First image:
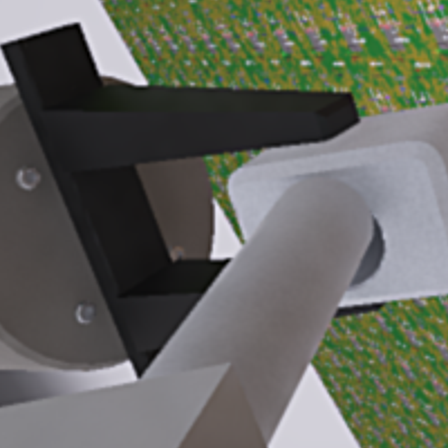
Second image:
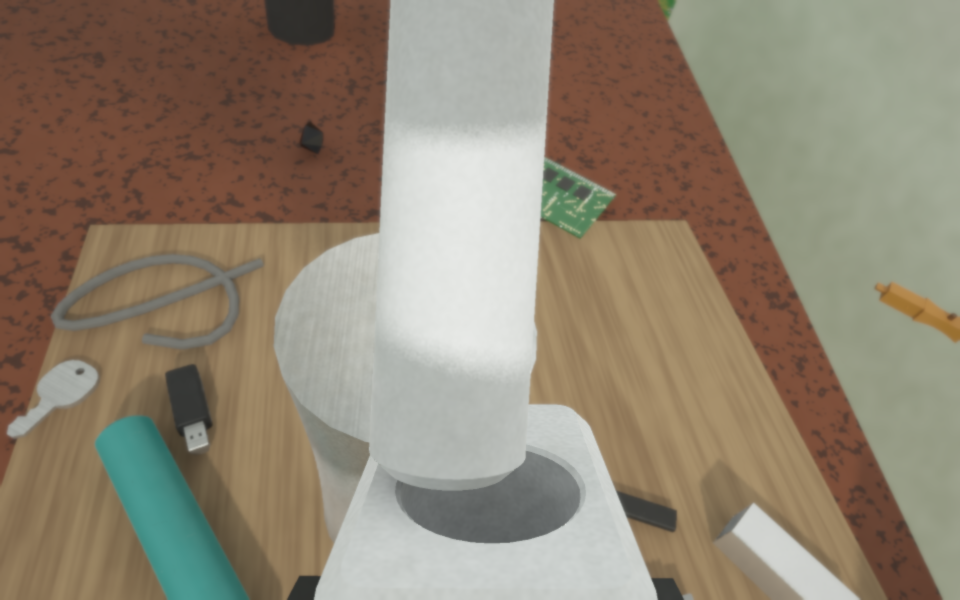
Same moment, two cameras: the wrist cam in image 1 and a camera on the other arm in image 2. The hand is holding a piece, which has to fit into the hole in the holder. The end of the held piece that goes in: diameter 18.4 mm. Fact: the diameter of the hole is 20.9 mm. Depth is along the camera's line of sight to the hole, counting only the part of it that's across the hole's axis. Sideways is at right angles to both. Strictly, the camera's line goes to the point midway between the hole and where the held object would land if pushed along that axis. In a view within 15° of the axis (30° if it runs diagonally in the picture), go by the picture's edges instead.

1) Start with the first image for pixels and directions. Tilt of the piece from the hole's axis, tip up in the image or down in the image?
Up
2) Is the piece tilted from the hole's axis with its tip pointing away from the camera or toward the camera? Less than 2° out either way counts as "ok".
Away
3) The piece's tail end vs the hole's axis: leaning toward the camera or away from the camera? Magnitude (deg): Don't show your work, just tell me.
Toward, 6°
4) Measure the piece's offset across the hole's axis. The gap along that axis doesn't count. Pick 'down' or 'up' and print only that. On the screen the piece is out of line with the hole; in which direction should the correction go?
down
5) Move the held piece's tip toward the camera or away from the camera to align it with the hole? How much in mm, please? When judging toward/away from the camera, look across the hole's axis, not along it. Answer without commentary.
Away, 4.0 mm
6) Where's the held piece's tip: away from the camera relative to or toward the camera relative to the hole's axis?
Toward
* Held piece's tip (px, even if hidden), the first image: (326, 218)
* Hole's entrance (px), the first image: (331, 240)
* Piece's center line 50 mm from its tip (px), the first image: (228, 374)
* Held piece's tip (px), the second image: (447, 466)
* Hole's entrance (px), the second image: (490, 483)
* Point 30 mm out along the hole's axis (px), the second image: (491, 226)
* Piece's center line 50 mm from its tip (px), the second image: (470, 37)
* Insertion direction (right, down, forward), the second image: [0.00, 0.98, 0.21]
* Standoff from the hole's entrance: 1.4 mm
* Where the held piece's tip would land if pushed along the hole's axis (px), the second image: (447, 476)
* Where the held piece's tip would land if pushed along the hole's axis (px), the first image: (330, 215)
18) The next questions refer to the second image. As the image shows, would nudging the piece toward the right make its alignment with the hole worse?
No
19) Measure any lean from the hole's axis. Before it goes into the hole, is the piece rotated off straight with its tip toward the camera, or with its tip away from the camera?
It's rotated with its tip toward the camera.
